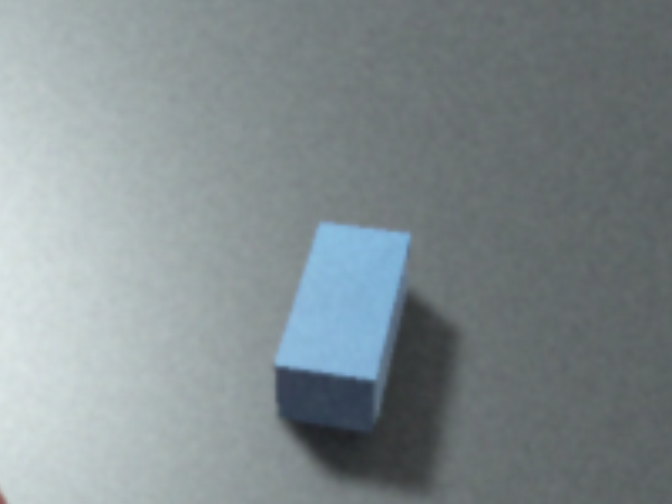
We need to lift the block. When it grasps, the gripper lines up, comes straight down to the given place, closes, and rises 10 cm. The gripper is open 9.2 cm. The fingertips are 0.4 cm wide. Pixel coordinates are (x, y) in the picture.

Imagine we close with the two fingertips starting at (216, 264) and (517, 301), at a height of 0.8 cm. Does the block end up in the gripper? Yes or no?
Yes
